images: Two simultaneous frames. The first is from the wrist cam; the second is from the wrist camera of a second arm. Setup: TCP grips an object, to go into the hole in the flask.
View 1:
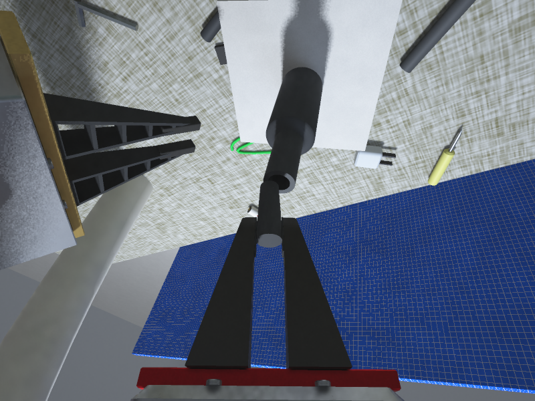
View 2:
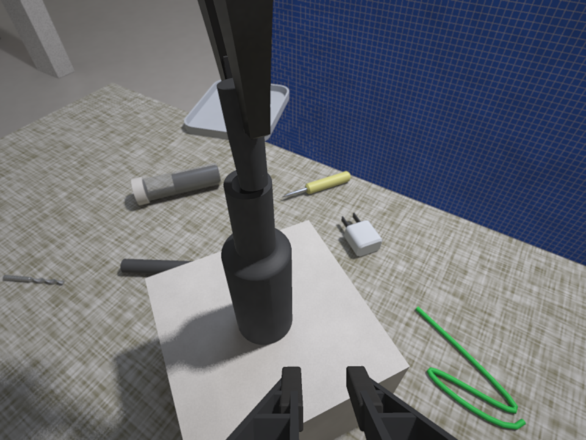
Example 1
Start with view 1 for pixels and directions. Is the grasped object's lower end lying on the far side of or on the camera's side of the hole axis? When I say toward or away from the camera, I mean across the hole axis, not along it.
Far side

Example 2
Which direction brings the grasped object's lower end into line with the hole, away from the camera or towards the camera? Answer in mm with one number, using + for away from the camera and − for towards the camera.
-1.9

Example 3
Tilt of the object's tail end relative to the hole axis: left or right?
Right

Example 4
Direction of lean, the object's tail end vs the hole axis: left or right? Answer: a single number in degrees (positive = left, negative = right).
-11

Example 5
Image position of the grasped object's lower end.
(269, 186)

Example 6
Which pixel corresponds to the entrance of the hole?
(279, 182)

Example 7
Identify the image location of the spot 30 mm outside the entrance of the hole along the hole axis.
(268, 226)

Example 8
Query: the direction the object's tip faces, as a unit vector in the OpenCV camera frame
[0.01, -0.77, 0.64]

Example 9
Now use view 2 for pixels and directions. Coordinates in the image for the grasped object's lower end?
(254, 183)

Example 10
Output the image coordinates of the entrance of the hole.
(247, 182)

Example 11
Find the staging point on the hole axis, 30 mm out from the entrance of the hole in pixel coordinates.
(238, 108)

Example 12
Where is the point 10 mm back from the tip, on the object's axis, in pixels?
(249, 157)

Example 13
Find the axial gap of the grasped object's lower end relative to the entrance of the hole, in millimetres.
3.1

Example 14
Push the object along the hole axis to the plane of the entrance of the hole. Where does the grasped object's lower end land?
(254, 190)

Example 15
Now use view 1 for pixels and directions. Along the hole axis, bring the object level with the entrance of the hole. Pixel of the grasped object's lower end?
(270, 182)

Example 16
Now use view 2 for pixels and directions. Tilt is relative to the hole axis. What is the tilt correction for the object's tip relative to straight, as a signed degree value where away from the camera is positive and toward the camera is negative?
+11°
